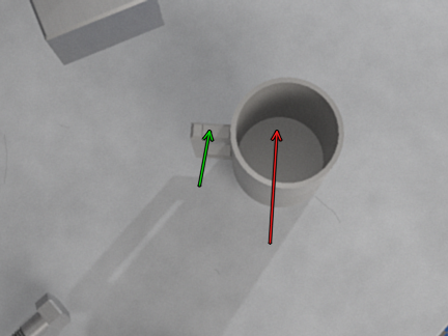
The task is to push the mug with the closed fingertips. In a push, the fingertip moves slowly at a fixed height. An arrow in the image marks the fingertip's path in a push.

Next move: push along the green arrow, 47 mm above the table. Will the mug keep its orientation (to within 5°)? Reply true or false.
false
